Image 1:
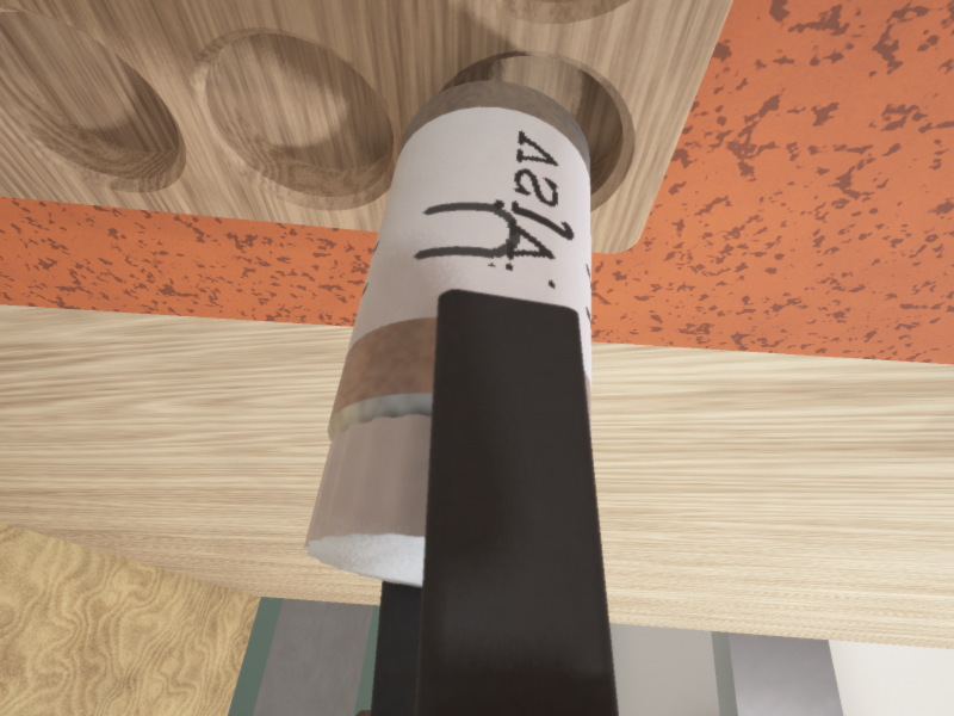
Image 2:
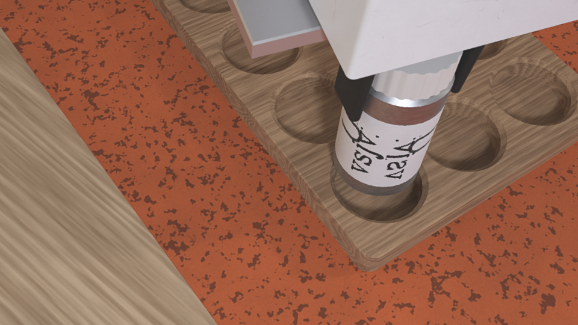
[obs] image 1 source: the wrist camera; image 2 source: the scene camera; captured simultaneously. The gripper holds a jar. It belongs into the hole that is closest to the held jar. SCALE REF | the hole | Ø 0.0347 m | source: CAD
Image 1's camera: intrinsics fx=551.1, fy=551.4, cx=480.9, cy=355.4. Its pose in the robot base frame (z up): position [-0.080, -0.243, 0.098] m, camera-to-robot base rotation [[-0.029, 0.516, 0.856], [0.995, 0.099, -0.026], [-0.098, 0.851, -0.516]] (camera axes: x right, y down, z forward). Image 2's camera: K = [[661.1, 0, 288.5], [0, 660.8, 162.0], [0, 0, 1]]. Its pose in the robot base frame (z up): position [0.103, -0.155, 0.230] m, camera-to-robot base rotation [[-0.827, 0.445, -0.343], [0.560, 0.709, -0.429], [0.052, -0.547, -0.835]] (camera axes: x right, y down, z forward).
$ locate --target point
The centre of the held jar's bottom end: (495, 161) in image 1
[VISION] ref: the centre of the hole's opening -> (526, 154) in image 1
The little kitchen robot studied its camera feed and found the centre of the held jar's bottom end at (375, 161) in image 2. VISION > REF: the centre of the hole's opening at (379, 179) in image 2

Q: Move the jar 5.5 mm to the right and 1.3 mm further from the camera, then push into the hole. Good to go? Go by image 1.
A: Yes. It's already straight, so go ahead.
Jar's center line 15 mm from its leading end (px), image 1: (488, 221)
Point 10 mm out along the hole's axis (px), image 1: (523, 191)
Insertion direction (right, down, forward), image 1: [0.10, -0.85, 0.52]
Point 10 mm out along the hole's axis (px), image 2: (383, 165)
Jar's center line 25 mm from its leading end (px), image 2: (386, 123)
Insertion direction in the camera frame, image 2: [-0.05, 0.55, 0.84]
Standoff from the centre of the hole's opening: 4.3 mm
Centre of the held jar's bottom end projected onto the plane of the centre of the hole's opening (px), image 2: (373, 167)
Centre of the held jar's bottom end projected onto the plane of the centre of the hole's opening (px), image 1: (497, 145)
